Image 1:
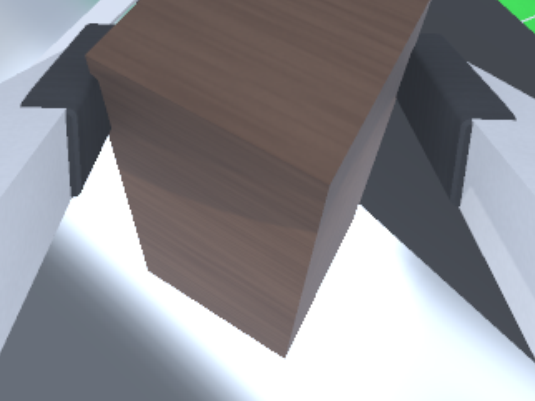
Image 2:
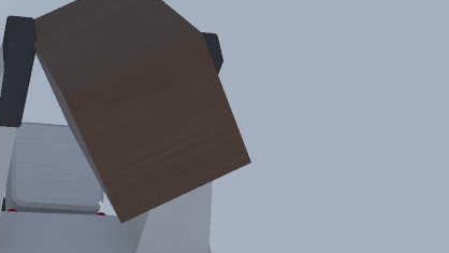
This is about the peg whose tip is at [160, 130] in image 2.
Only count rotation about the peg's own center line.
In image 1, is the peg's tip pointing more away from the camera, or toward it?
away
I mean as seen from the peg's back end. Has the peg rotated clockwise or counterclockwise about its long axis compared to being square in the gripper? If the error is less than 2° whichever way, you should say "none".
clockwise
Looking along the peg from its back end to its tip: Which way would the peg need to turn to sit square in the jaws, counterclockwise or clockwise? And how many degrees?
29° counterclockwise
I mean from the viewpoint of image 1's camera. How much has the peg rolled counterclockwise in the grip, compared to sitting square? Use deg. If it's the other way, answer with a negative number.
-29
